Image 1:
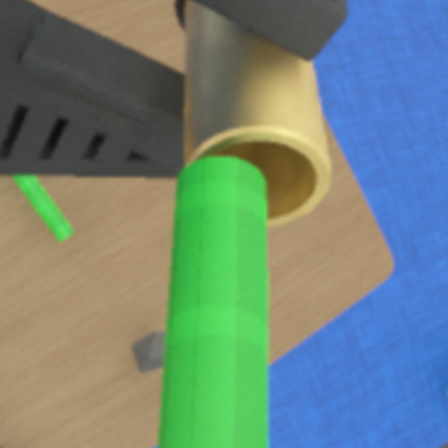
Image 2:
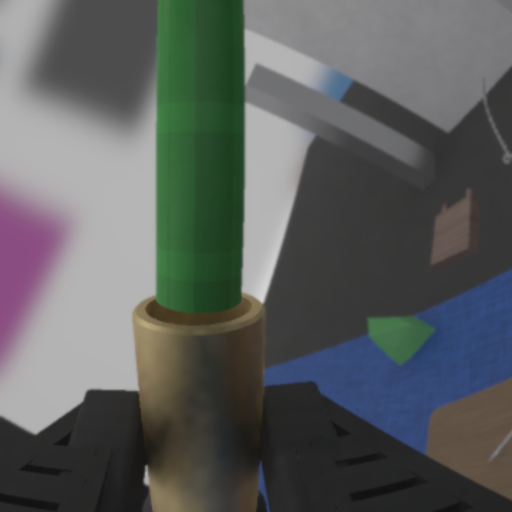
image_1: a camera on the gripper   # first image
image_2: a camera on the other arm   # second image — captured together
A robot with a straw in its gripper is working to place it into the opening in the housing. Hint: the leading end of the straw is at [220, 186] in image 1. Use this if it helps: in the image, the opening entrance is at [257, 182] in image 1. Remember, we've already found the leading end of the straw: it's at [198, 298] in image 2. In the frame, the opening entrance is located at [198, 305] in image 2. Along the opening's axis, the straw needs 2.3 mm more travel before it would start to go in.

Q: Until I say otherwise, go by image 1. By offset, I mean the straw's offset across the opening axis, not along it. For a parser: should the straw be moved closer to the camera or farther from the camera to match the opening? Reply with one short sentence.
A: It should be moved farther from the camera.
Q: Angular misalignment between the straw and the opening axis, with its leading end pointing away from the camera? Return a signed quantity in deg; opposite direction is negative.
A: -2
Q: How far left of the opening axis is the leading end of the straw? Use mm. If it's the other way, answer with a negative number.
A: 4
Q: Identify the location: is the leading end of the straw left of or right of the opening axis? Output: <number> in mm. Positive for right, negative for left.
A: -4
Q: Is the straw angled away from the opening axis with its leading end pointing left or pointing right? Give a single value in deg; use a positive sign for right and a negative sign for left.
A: 2
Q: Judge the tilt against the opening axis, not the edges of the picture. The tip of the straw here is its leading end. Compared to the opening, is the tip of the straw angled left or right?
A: Right.
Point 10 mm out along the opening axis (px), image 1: [263, 262]
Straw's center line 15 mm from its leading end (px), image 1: [217, 322]
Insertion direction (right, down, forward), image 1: [0.03, -0.87, 0.49]
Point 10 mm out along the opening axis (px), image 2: [195, 216]
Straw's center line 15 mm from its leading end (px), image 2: [200, 145]
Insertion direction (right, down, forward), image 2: [0.04, 1.00, 0.06]
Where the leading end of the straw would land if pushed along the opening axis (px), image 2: [199, 319]
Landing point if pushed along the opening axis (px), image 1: [220, 169]
